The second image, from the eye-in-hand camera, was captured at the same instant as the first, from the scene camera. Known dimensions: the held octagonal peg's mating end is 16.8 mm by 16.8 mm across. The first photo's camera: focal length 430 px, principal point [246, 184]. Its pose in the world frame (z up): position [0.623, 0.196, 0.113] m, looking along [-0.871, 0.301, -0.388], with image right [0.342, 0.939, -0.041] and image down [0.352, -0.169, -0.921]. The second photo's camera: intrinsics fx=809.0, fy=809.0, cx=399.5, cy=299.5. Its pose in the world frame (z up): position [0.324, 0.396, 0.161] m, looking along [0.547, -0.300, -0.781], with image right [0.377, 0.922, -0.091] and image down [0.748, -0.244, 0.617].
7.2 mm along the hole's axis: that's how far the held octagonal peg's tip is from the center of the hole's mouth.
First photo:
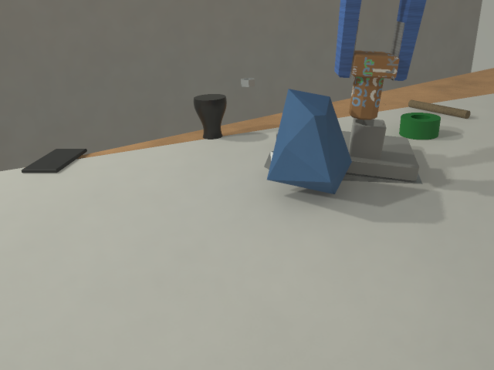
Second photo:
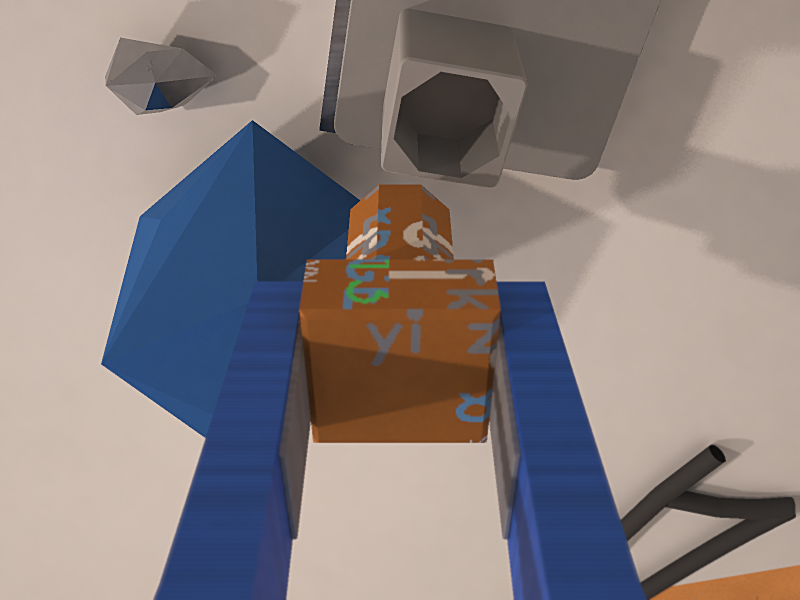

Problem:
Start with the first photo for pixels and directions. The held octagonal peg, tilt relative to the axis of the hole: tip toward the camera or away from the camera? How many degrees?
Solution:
0°
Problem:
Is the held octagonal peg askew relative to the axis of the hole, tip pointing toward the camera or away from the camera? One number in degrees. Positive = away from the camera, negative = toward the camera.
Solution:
0
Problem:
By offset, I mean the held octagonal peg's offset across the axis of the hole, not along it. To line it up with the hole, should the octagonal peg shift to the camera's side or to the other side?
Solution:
the other side
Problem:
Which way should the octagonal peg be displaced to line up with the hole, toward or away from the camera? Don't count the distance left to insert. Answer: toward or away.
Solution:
away
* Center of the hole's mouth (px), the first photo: [369, 122]
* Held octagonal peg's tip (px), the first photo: [362, 116]
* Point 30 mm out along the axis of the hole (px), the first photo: [376, 77]
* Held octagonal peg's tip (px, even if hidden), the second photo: [399, 222]
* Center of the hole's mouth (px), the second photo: [451, 127]
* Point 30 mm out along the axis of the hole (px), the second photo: [462, 227]
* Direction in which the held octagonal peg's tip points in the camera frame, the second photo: [0.00, -0.63, 0.77]
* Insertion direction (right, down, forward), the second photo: [0.00, -0.63, 0.77]
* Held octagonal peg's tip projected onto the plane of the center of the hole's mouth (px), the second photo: [399, 200]
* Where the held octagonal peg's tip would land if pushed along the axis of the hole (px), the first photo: [360, 127]
